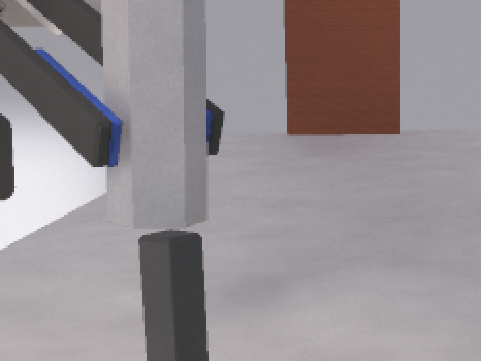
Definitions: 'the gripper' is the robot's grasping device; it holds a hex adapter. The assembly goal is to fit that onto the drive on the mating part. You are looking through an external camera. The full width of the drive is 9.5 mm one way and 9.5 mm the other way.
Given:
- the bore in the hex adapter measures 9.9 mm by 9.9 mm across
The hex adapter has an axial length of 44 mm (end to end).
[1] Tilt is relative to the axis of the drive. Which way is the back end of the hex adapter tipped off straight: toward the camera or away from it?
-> The back end is tipped away from the camera.
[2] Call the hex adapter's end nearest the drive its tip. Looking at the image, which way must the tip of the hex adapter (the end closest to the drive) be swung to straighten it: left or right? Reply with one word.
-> right
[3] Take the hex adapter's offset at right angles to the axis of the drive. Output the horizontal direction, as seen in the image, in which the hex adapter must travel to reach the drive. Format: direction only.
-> right
